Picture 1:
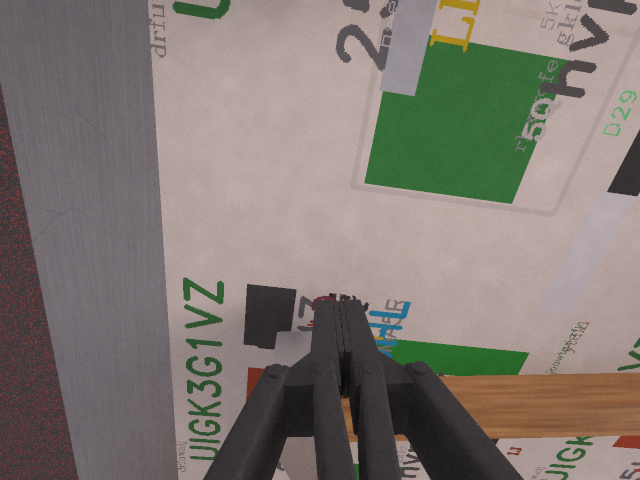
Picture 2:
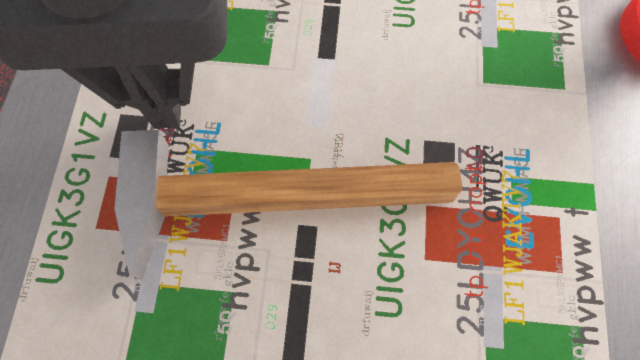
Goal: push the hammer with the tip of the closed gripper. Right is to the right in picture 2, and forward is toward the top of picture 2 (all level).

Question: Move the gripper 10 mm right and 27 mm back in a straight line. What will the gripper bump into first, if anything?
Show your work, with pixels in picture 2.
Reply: Path of the gripper's tip: (167, 114) to (176, 147)
Height above the table: 16 mm to 16 mm
After 7 mm, a finger hits the hammer at (156, 136).
Answer: The hammer
